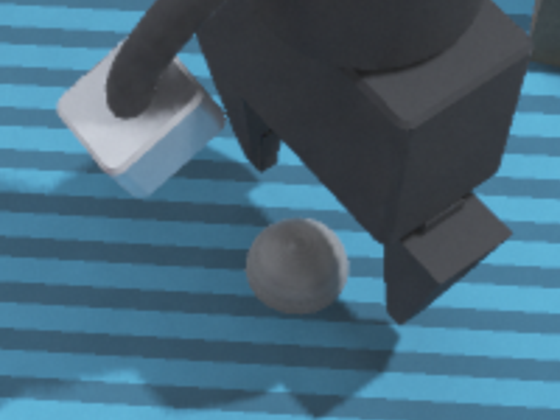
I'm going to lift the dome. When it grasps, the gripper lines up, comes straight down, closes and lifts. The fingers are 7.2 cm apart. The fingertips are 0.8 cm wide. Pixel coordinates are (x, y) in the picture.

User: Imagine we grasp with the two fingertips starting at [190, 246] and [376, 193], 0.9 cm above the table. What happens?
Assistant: It slips out as the fingers close.
